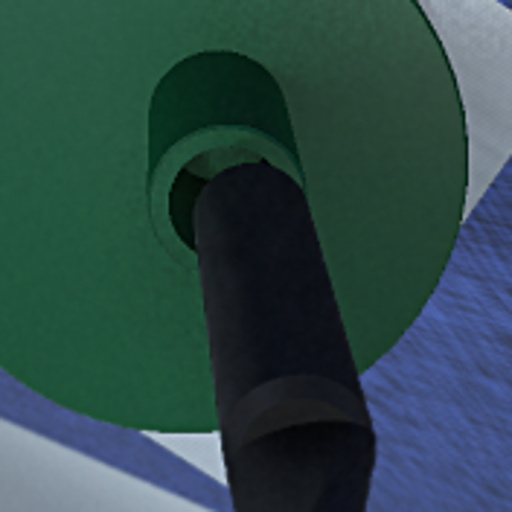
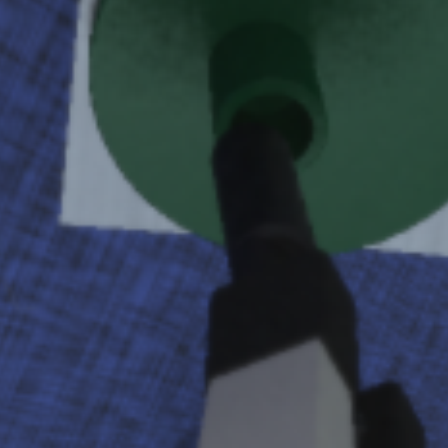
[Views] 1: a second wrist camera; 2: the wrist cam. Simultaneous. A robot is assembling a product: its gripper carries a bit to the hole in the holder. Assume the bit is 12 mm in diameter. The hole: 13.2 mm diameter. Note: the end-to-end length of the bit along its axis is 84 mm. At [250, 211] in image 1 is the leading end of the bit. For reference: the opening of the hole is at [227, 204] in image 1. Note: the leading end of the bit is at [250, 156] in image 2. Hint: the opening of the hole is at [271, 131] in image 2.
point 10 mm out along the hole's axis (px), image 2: [275, 160]

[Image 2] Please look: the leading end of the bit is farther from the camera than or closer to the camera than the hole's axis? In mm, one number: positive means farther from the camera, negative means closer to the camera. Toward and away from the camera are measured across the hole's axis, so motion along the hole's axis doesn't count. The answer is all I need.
-0.7
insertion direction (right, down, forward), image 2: [-0.09, -0.60, 0.79]

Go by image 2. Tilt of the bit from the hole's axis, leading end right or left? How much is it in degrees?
2 degrees left

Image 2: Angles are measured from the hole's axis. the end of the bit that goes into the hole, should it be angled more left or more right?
right
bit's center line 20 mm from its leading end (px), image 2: [262, 211]
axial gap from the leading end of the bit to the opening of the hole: 8.9 mm
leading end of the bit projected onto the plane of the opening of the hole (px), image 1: [244, 175]
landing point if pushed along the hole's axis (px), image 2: [247, 131]
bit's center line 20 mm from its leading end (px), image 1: [273, 323]

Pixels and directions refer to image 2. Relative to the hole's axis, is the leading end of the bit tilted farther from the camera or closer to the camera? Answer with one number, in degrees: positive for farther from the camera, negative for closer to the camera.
+3

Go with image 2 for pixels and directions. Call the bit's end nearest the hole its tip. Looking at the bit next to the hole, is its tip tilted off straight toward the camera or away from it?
Its tip is tilted off away from the camera.
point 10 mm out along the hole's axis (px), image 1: [233, 247]
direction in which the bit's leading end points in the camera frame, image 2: [-0.12, -0.56, 0.82]
